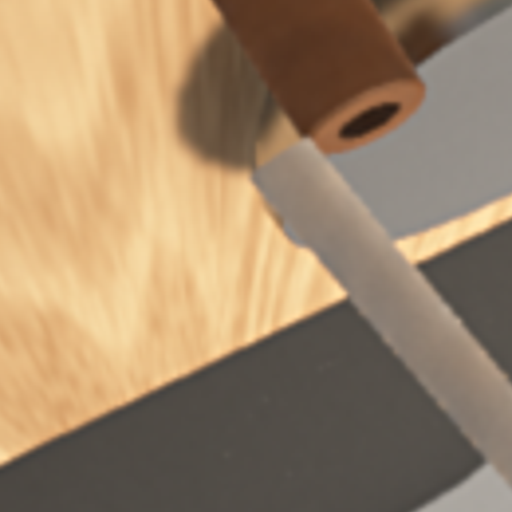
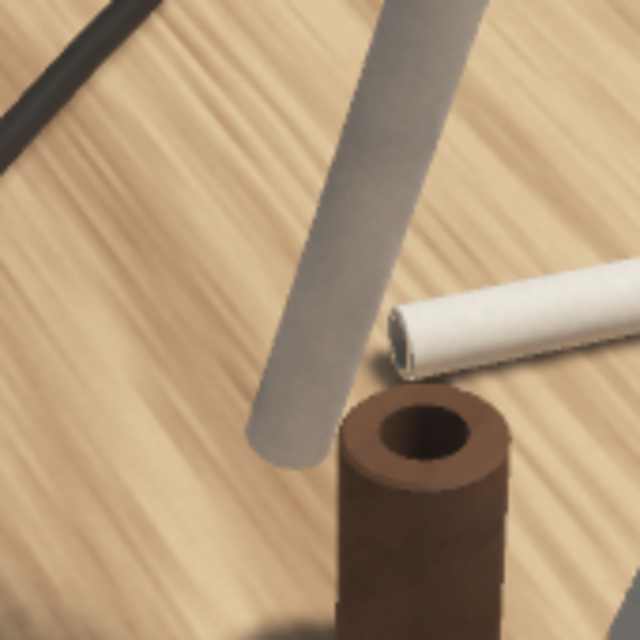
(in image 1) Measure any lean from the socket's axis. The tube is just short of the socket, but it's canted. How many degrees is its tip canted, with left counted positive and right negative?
+6°
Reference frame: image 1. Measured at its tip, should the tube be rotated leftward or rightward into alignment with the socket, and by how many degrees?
Rightward, 6°
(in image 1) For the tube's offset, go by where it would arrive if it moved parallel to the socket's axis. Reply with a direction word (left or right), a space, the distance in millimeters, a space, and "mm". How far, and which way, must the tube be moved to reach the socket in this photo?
right 8 mm
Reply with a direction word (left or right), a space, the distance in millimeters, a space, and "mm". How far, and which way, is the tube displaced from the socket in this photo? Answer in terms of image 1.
left 8 mm
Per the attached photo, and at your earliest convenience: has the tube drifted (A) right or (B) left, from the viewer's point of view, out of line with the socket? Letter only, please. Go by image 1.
B
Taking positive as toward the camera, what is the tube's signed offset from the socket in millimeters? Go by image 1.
+5 mm
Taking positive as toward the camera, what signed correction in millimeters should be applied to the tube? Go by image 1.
-5 mm
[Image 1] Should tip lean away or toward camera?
away
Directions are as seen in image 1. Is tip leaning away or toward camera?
toward
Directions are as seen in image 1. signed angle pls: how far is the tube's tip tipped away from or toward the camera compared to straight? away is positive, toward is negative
-14°
